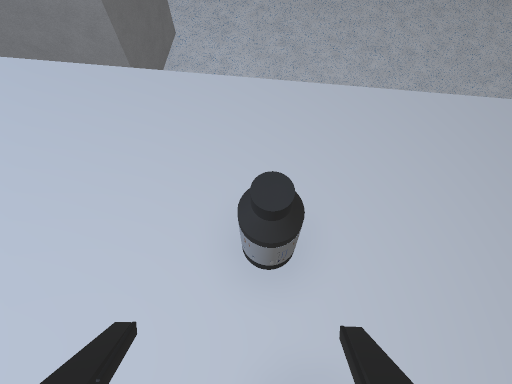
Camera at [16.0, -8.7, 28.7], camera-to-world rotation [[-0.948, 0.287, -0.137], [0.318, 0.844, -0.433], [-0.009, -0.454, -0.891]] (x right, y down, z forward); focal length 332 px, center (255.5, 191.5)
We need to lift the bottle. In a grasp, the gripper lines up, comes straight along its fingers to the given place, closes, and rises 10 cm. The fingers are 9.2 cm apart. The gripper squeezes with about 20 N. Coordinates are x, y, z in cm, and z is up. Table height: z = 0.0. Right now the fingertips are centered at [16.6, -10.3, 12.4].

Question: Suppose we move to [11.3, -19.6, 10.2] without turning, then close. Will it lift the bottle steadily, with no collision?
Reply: No.

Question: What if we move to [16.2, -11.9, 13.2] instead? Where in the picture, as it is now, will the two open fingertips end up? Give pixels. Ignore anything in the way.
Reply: [133, 286] and [334, 290]

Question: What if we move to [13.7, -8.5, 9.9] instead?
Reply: [215, 348] and [395, 352]
